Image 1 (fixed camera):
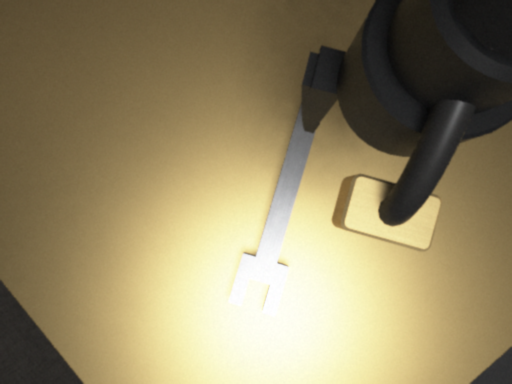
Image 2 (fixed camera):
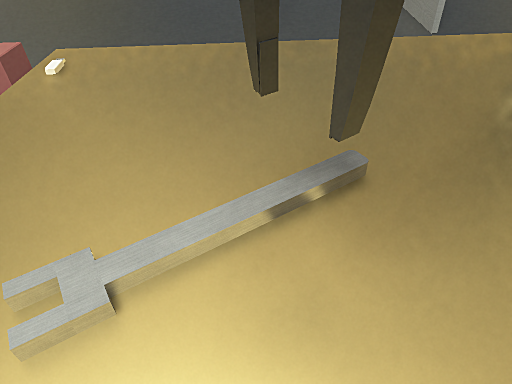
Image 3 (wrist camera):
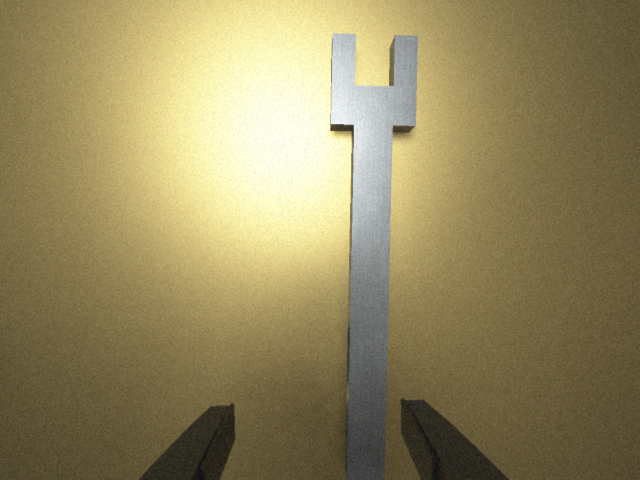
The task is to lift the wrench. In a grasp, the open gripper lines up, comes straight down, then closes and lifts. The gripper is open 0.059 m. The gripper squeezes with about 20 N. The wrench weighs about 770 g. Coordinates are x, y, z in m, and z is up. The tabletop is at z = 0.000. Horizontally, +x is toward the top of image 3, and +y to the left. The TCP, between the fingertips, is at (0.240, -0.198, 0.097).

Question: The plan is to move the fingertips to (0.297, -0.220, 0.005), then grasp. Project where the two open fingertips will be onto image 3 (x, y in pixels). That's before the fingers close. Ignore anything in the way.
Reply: (304, 246) and (398, 244)

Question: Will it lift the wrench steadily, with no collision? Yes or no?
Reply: Yes

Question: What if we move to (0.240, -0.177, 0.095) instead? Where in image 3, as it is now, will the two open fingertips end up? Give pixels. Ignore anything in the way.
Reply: (177, 419) and (341, 414)

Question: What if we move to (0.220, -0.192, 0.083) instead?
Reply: (229, 448) and (376, 444)
